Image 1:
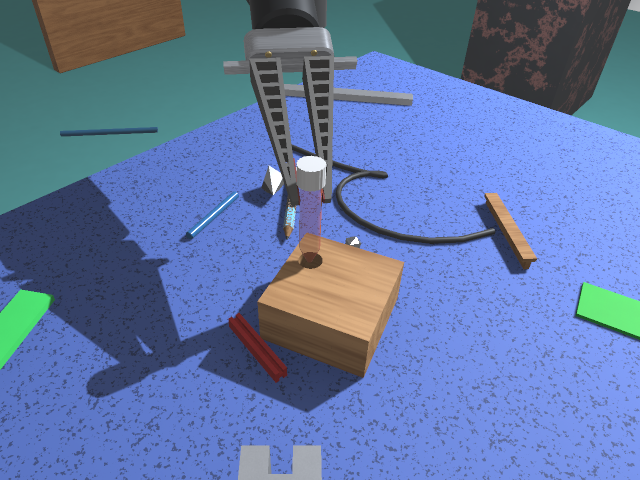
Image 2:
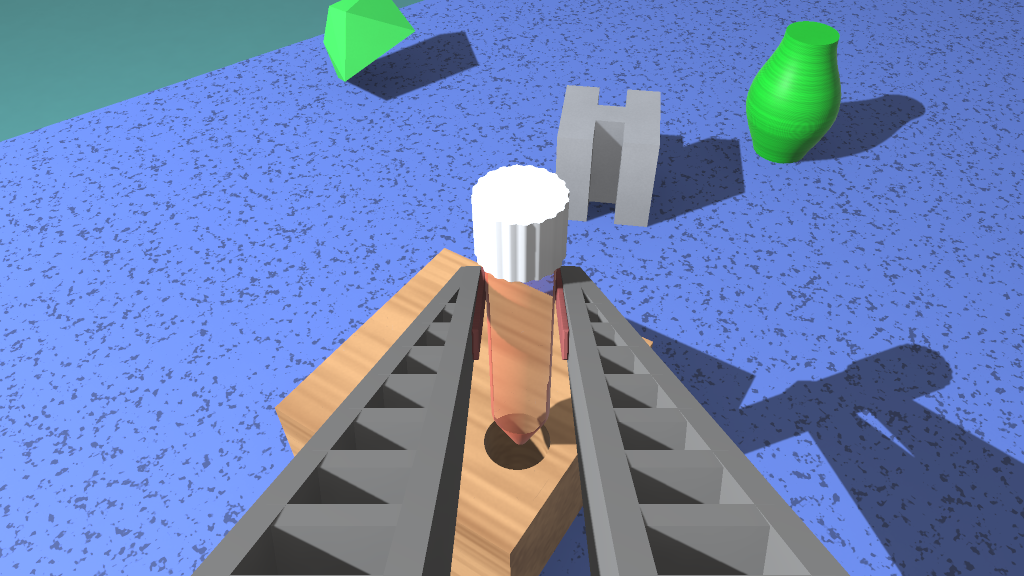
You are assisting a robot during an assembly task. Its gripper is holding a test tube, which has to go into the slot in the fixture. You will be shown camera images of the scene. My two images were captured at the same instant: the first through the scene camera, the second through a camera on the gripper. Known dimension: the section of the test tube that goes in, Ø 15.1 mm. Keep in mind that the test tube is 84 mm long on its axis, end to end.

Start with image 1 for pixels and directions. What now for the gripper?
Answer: It's lined up and straight, so guide it straight in.
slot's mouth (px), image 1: [310, 260]
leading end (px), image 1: [309, 260]
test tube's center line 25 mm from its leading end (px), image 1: [309, 234]
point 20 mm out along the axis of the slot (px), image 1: [311, 239]
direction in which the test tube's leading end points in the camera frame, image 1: [-0.02, 0.76, 0.65]
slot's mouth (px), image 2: [517, 440]
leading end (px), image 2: [520, 438]
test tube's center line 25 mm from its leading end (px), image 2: [520, 382]
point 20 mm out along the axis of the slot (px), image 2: [516, 396]
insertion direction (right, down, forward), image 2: [0.00, 0.71, 0.71]
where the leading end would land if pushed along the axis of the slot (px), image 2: [520, 438]
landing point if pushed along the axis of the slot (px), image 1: [309, 260]
